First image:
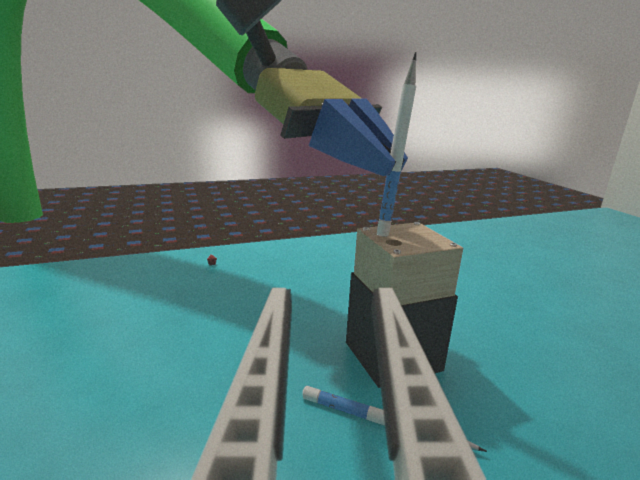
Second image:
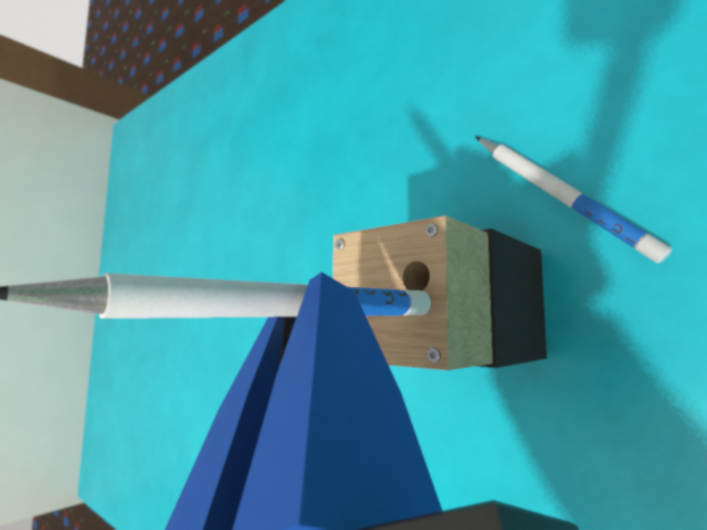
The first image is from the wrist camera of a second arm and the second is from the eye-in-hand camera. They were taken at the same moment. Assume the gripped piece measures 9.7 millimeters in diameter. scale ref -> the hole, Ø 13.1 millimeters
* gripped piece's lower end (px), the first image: (382, 235)
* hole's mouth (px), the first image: (393, 242)
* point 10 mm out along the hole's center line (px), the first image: (395, 230)
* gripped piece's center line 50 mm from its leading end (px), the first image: (393, 172)
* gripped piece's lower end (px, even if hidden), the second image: (422, 303)
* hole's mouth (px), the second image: (415, 276)
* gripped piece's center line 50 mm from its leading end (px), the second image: (325, 300)
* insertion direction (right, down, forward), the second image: [0.65, 0.11, 0.75]
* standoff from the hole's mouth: 0.0022 m
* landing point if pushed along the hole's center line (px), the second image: (425, 303)
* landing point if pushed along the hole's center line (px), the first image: (382, 238)
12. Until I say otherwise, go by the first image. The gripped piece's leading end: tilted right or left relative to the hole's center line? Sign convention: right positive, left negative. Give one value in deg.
-4
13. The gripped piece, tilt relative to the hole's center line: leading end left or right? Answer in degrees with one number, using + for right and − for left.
-4
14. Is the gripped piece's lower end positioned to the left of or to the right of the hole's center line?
left
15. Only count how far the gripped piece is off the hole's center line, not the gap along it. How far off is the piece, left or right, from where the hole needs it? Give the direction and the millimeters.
9.3 mm left
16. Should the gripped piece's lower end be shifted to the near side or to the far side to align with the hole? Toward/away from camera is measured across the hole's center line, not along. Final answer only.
near side
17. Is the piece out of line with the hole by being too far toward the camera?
No
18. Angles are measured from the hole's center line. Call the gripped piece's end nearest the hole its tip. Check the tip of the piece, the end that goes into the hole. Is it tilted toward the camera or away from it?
Toward the camera
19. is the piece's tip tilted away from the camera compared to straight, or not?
no
